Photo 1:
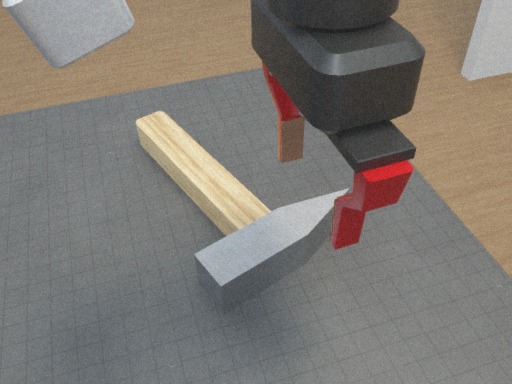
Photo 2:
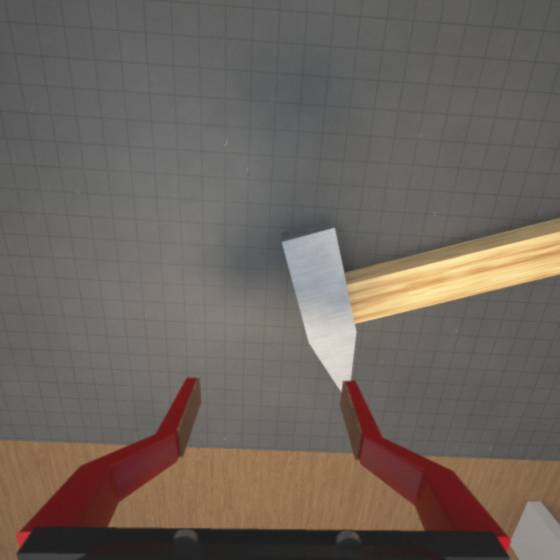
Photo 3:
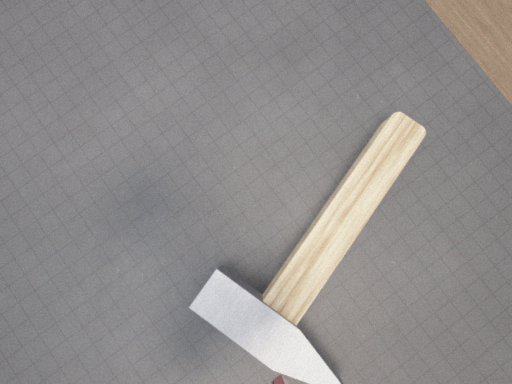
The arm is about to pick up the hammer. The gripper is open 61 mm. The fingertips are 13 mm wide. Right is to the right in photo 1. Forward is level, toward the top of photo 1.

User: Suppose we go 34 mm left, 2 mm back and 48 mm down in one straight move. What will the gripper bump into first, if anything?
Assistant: Nothing
